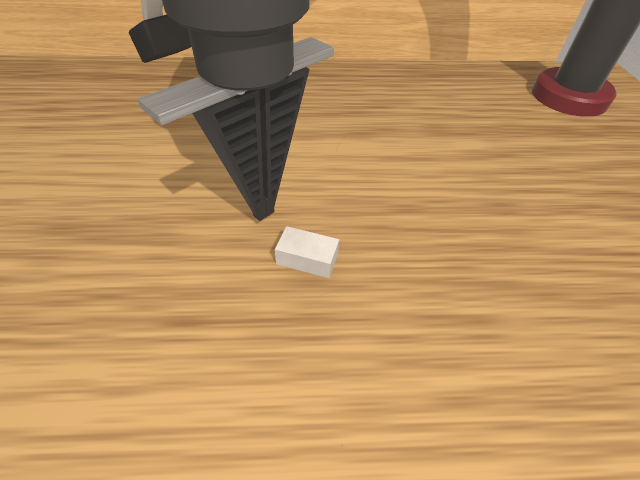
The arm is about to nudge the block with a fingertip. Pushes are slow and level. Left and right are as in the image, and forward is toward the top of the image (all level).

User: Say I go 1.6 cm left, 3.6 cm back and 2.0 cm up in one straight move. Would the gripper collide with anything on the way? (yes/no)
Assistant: no
